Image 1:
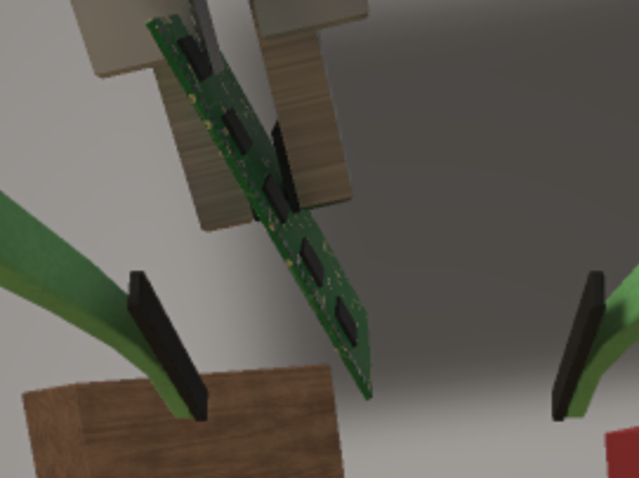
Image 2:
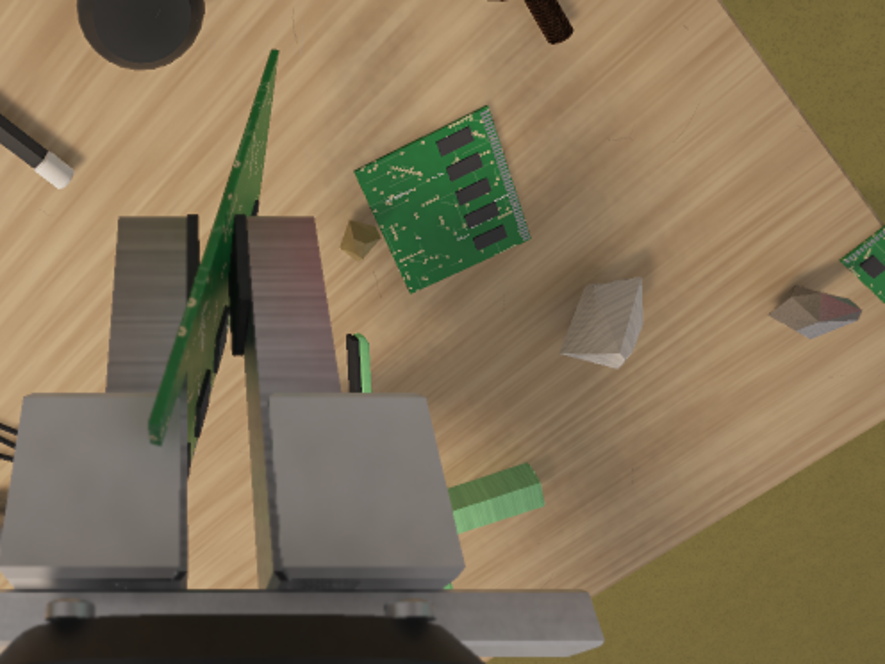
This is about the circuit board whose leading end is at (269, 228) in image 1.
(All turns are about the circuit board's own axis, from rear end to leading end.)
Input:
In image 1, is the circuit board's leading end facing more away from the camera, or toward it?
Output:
Toward
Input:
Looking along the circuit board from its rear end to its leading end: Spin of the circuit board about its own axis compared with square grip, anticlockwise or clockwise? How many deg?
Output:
Clockwise, 16.2°
